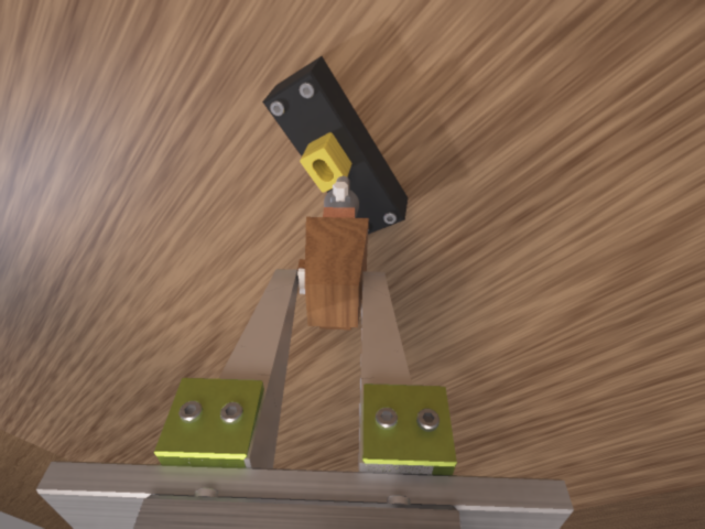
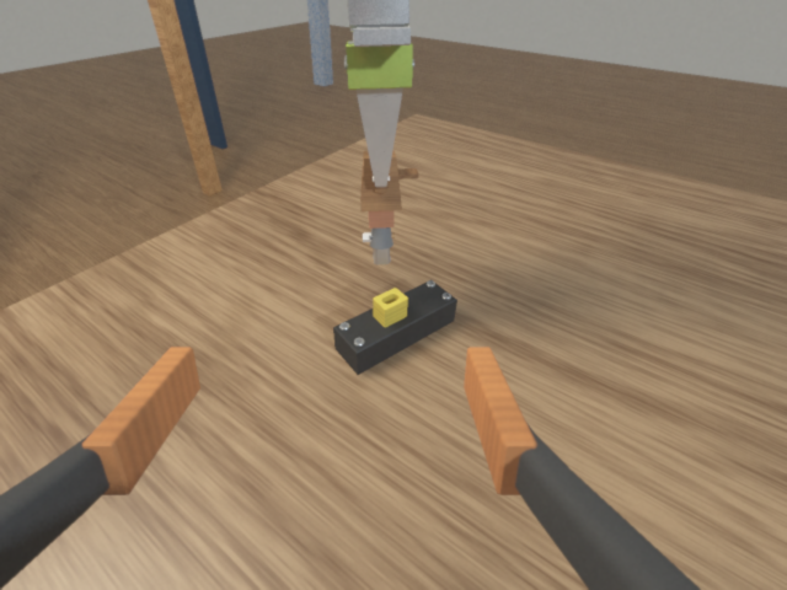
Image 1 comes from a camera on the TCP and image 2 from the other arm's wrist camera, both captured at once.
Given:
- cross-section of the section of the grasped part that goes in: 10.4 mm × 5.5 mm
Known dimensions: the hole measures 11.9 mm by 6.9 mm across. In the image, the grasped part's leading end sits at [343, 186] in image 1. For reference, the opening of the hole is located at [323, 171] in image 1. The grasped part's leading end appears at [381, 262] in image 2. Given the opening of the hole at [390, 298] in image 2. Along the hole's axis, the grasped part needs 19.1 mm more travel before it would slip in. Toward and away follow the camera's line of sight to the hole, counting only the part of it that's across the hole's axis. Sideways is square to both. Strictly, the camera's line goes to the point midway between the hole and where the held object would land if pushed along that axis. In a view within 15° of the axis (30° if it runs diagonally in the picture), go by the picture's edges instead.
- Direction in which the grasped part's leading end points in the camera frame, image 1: [0.03, -0.64, 0.76]
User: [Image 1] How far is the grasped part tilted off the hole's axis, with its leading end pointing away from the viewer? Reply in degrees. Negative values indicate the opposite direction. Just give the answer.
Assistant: 4
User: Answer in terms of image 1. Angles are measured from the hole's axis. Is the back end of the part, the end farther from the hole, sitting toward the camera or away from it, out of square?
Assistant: Toward the camera
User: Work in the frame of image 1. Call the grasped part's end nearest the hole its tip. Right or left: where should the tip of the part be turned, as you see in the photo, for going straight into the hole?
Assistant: right
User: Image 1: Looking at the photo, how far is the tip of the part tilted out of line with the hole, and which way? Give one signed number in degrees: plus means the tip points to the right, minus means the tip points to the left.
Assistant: -7°
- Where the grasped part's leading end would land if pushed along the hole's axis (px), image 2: [381, 286]
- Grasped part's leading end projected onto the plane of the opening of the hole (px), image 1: [351, 163]
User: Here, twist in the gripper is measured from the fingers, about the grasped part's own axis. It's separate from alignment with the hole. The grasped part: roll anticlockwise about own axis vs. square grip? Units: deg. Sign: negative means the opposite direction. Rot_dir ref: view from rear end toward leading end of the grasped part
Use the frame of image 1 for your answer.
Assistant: 0
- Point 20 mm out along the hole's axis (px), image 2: [391, 273]
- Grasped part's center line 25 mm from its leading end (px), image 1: [339, 222]
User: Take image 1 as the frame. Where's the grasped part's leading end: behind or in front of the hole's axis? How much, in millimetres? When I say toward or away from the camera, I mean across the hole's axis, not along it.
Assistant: 8.9 mm in front
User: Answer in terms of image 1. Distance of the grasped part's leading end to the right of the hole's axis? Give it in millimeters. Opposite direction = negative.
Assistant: 10.2
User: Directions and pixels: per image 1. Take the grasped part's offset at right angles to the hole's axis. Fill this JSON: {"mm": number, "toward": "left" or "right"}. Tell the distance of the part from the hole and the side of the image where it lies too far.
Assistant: {"mm": 10.2, "toward": "right"}
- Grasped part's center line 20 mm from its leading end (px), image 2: [381, 233]
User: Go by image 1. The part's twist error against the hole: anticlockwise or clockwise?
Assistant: The twist error is clockwise.
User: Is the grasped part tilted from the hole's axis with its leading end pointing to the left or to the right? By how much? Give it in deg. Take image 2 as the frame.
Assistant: 2 degrees right
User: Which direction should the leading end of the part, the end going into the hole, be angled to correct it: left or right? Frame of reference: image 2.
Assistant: left
